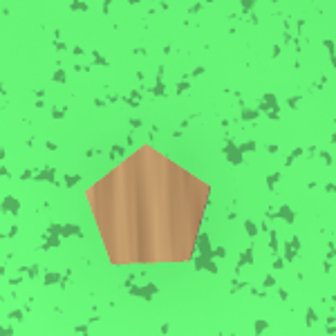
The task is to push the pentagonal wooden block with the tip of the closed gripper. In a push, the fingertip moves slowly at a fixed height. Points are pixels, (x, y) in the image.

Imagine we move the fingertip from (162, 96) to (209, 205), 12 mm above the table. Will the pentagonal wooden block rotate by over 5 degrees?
Yes
